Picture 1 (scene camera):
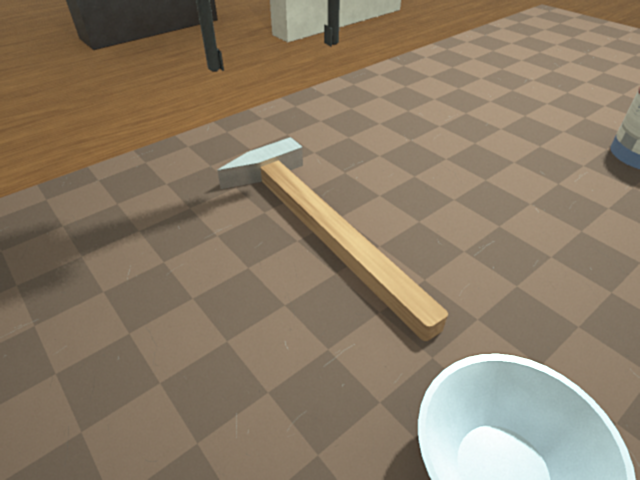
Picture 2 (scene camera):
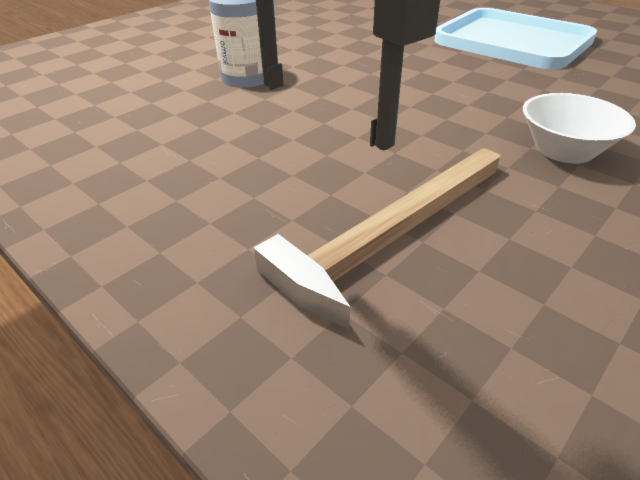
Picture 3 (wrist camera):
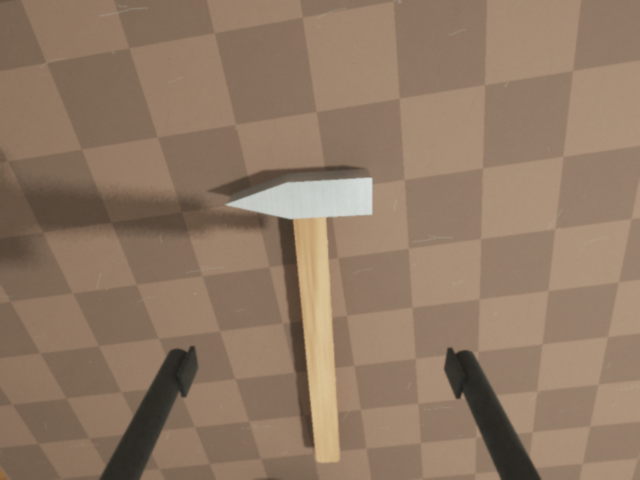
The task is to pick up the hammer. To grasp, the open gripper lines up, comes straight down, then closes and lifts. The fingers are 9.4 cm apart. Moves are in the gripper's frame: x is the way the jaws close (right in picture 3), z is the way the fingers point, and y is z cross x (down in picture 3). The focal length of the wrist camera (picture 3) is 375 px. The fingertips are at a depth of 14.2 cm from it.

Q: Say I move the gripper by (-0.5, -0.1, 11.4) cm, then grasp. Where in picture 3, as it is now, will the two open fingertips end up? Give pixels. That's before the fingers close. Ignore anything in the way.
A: (241, 234) and (385, 235)

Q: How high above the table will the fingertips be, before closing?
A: 1.2 cm

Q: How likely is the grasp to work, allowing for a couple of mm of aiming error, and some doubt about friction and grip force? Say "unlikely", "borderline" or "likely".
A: likely
